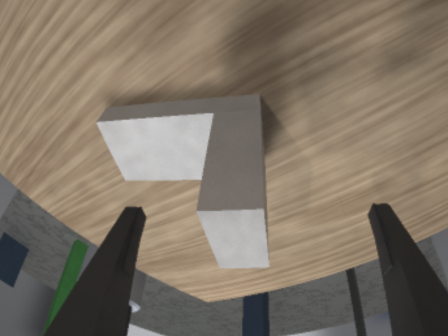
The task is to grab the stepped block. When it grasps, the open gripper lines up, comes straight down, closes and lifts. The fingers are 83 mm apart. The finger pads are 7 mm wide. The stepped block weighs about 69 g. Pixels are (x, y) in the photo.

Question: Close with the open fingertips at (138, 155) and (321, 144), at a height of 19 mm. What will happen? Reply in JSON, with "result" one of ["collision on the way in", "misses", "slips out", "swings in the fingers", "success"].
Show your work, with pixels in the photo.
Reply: Way in: clear.
The fingers overlap it by 43 mm from their tips.
Width at the pads: 19 mm
Once gripped, the pads press on it head-on.
Weight: about 69 g
Center of mass: (208, 164), 15 mm horizontally from the middle of where it's gripped
The pads can hold that.
Answer: {"result": "success"}
